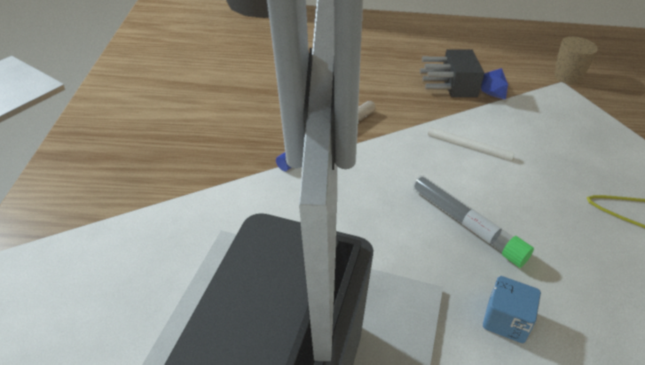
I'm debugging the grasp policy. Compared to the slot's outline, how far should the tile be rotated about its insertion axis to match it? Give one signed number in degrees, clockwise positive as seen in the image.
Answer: 14°
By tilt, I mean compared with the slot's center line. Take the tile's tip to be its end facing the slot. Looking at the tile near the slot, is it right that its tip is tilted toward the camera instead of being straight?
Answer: No
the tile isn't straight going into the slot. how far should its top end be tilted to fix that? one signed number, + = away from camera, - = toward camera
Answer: +12°
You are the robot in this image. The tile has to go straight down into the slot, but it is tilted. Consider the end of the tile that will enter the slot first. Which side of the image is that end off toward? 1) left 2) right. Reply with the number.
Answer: 2
